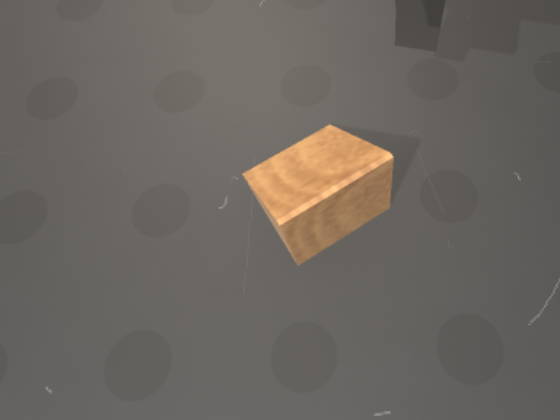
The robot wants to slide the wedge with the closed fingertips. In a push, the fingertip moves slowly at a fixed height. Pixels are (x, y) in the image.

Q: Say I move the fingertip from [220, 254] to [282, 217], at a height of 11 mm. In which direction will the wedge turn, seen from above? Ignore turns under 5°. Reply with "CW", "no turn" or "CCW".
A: no turn
